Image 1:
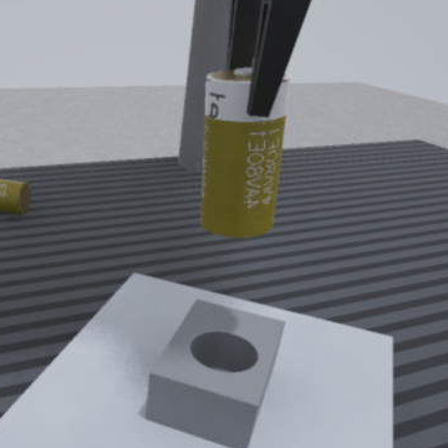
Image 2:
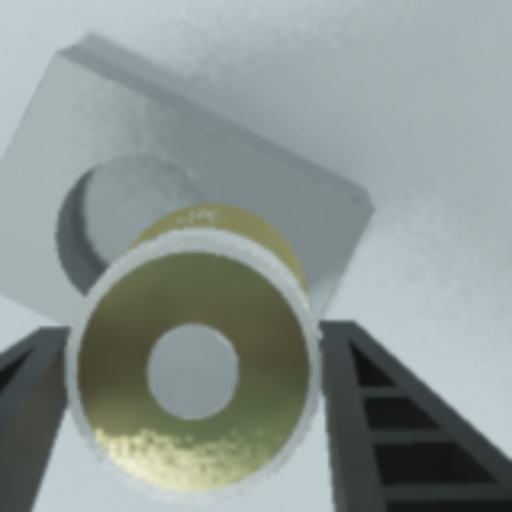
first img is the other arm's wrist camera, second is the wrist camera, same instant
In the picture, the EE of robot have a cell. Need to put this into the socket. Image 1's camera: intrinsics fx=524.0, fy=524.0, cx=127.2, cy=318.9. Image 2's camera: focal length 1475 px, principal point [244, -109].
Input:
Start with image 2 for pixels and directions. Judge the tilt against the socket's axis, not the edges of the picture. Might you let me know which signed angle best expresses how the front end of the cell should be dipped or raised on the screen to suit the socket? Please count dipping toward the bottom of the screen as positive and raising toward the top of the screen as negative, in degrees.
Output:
-5°

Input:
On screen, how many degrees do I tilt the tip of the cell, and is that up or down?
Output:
5°, up

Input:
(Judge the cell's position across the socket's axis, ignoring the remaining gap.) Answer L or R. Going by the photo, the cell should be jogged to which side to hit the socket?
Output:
L

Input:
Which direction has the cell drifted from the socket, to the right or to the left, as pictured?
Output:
It has drifted to the right.
